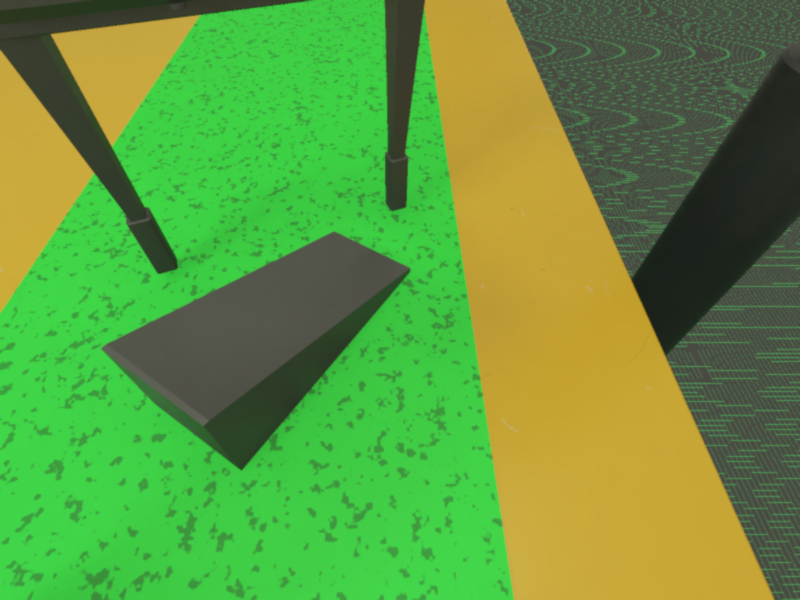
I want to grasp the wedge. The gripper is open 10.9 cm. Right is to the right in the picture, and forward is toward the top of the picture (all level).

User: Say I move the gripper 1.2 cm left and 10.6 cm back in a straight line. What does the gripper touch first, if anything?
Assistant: The wedge
